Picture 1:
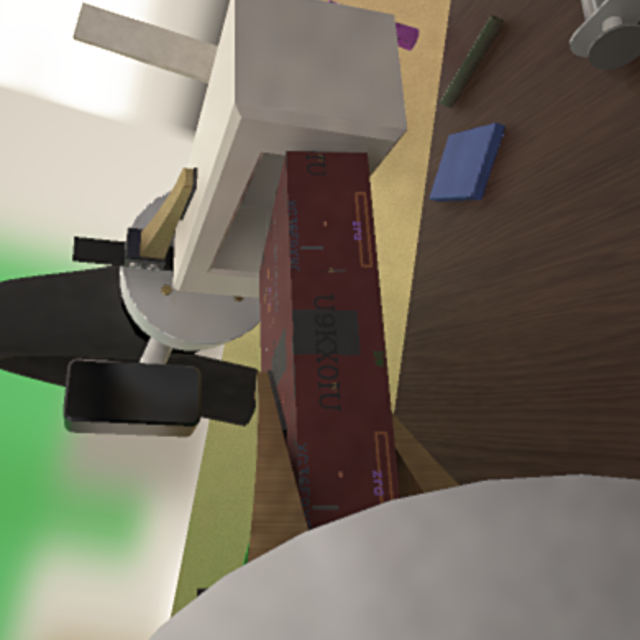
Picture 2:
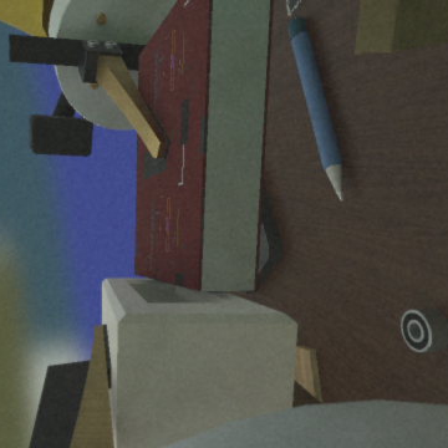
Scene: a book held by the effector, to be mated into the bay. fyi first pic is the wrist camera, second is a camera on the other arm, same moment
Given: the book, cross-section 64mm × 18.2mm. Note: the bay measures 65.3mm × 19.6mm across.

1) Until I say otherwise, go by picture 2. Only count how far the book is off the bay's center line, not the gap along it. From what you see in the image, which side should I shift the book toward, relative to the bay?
The left

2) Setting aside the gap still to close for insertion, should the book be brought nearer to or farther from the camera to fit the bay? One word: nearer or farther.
nearer

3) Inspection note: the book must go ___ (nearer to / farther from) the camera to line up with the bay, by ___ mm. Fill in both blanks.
Nearer to, 10.1 mm

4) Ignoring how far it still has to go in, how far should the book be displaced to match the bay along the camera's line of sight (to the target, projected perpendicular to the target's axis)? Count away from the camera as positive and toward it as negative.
-10.1 mm
